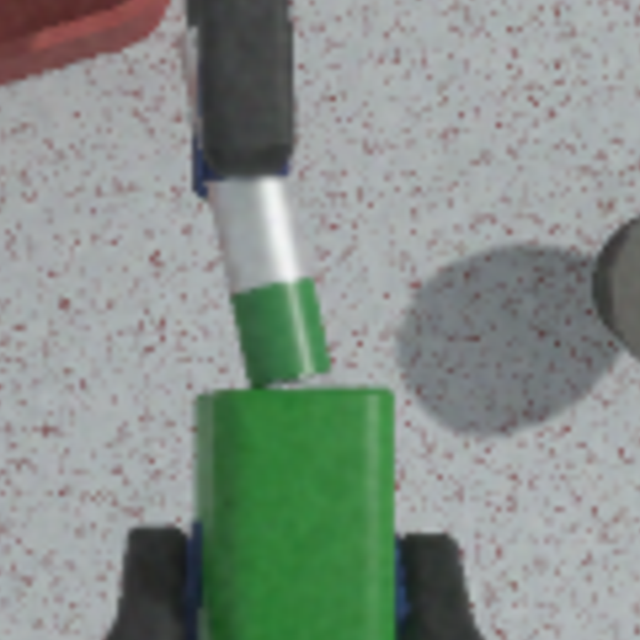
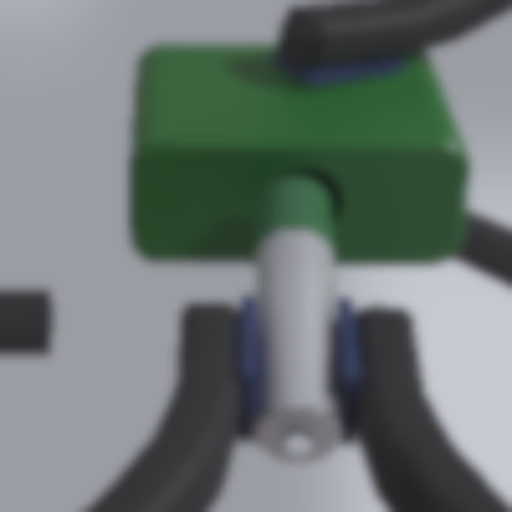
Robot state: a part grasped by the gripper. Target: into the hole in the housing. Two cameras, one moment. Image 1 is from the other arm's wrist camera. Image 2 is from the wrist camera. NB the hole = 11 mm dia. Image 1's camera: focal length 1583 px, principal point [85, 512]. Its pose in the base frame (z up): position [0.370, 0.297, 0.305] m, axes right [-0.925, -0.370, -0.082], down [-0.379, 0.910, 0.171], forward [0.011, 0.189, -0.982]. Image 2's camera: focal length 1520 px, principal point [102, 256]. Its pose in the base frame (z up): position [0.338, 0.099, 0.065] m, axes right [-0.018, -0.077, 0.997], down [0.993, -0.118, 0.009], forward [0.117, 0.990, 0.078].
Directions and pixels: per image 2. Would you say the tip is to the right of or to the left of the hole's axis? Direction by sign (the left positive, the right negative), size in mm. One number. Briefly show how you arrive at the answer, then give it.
Tip at [292, 204], hole at [303, 202]
Gap along the axis ≈ 1.1 mm
Pushed straight in, it lands at [292, 200]
Its miss has a component of 10.9 px to the left
Scale that way ≈ 7.13 px/mm
Offset = 10.9 / 7.13 = 1.5 mm
Final answer: 1.5

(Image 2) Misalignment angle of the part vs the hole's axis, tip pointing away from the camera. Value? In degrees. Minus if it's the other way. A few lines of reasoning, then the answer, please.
If it were straight, the part would be seen about 28° from end-on
It's seen about 39° from end-on
Its tail end leans 39 - 28 = 11° further from the camera, so its tip points nearer to the camera
Final answer: -11

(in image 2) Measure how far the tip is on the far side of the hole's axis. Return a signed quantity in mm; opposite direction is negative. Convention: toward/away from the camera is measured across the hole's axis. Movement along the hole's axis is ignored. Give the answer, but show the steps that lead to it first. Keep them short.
Image 2: tip at [292, 204], hole at [303, 202]
Image 1: tip at [290, 382], hole at [290, 390]
Let g be the gap along the axis, d the offset away from image 2's camera, and s the offset to the right in image 2
s ≈ -1.5 mm
In image 2 it looks 0.0 mm out along the axis: 0.47 g + 0.88 d + 0.01 s = 0.0
In image 1 it looks 1.1 mm out along the axis: 1.0 g + 0.01 s = 1.1
Solving: g = 1.1 mm, d = -0.6 mm
Final answer: -0.6

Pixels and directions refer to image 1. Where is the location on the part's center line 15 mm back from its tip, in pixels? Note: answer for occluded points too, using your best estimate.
[266, 262]

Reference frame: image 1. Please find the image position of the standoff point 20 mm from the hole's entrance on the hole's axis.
[289, 225]

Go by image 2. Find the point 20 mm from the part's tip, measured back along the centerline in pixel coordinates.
[294, 300]

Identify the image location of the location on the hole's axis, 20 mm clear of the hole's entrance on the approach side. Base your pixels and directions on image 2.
[314, 273]

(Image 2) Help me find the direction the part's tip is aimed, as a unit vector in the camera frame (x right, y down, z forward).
[0.08, -0.65, 0.75]

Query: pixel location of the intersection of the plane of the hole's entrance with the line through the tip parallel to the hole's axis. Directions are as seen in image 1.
[290, 390]

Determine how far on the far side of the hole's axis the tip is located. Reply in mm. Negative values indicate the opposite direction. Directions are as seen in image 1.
1.6

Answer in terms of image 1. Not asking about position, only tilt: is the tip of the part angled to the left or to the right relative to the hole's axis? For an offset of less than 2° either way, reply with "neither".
Right

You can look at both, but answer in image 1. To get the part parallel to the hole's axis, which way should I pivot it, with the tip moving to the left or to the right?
Left
